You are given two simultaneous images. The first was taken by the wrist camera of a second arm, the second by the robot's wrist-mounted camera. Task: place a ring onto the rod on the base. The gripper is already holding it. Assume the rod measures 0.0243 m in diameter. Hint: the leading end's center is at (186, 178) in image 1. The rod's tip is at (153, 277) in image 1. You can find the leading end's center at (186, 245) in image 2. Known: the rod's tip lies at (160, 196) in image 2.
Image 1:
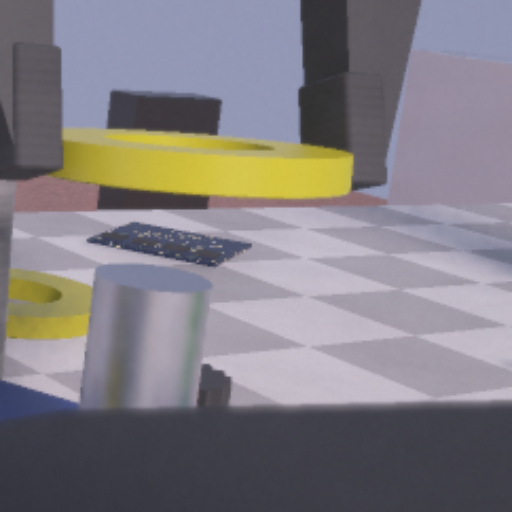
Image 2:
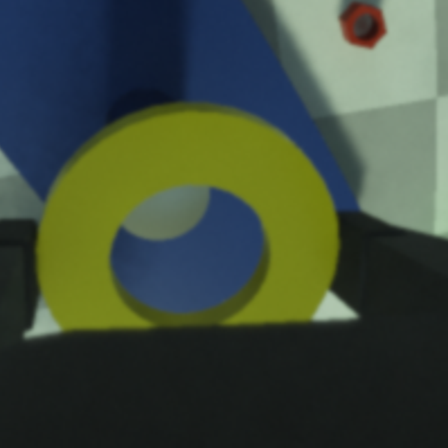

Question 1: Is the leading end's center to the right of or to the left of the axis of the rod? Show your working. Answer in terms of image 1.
Leading end at (186, 178), rod at (153, 277)
Gap along the axis ≈ 21.0 mm
Pushed straight on, it lands at (173, 279)
Its miss has a component of 19.9 px right
Scale that way ≈ 4.89 px/mm
Offset = 19.9 / 4.89 = 4.1 mm
Answer: right
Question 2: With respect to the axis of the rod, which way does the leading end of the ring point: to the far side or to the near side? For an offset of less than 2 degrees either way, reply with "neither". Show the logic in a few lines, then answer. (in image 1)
If it were straight, the ring would be seen about 82° from end-on
It's seen about 85° from end-on
Its rear end leans 85 - 82 = 3° to the far side, so its leading end points to the near side
Answer: near side
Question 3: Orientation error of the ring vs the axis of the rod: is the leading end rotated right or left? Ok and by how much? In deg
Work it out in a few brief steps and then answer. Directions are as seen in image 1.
Leading end at (186, 178)
10 mm back along its center line: (190, 129)
If it were straight, that would be at (192, 129)
The difference has a component of 2.5 px left
At about 4.98 px/mm, that's 2.5 / 4.98 = 0.5 mm
Its rear end leans asin(0.5 / 10) = 3° that way, so its leading end points right
Answer: 3 degrees right
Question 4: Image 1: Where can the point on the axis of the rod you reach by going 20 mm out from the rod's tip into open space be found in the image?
(165, 181)
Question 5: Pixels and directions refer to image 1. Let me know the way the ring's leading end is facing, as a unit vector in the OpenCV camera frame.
[-0.07, 0.99, 0.12]
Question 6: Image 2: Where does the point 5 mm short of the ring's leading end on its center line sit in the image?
(189, 256)
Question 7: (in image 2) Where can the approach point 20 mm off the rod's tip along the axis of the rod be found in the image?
(169, 237)
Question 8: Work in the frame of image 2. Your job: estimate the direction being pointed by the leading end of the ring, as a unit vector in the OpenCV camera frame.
[0.02, -0.42, 0.91]
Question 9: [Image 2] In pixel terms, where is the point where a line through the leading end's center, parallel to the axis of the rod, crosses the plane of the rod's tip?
(175, 202)
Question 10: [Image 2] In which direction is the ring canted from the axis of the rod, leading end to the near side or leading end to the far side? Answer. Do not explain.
far side
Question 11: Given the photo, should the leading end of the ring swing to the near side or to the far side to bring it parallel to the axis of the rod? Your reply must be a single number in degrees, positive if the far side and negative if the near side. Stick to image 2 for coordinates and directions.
-4
